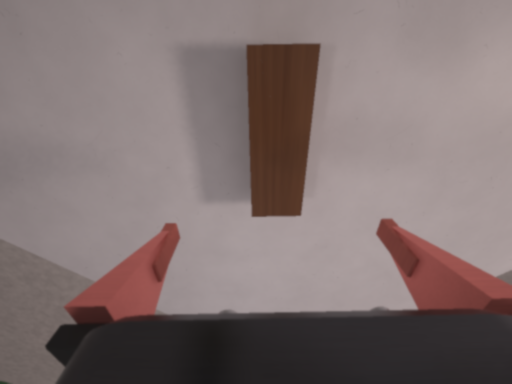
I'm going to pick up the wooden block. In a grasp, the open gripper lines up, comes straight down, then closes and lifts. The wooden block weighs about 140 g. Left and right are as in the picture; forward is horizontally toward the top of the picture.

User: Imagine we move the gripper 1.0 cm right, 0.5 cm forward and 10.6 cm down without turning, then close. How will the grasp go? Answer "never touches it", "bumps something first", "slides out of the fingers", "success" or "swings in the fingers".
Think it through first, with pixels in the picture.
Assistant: Open fingertips: [224, 148] and [330, 145]
Their height above the table: 1.6 cm
Way in: clear.
The fingers overlap it by 1.9 cm from their tips.
Width at the pads: 4.7 cm
Once gripped, the pads press on it head-on.
Weight: about 140 g
Center of mass: [277, 141], 0.6 cm horizontally from the middle of where it's gripped
The pads can hold that.
Answer: success
